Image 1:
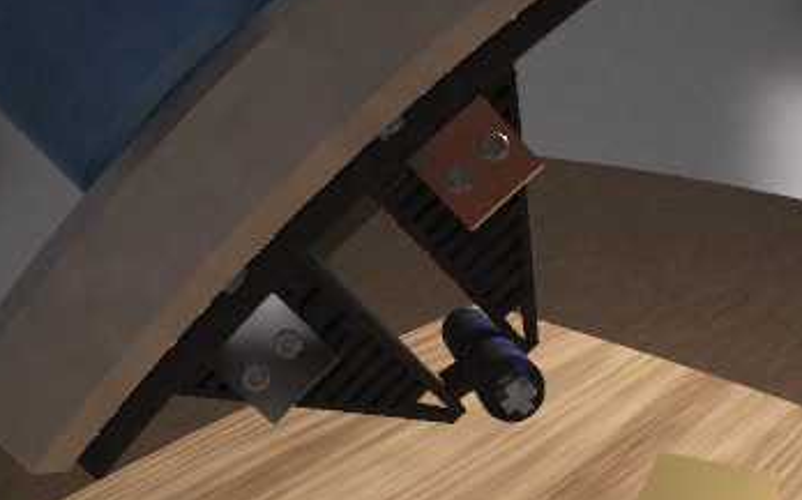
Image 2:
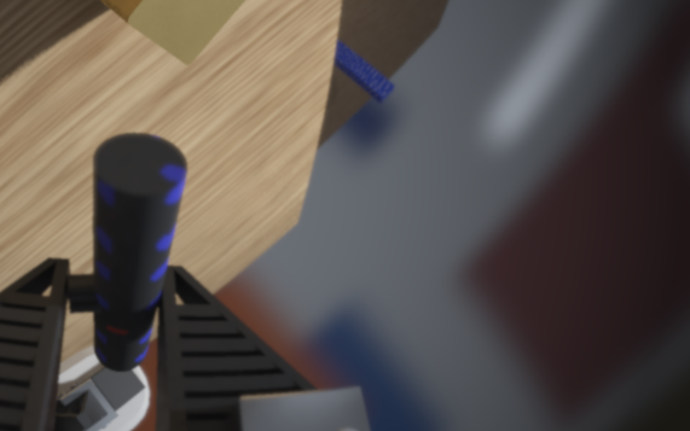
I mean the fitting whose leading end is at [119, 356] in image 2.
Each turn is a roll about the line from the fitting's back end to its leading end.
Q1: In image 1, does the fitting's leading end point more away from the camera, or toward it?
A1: Toward
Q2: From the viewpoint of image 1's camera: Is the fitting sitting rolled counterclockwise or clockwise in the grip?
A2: Clockwise
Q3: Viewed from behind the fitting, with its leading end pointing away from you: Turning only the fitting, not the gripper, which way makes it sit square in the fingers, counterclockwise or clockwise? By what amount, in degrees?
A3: 9.2° clockwise
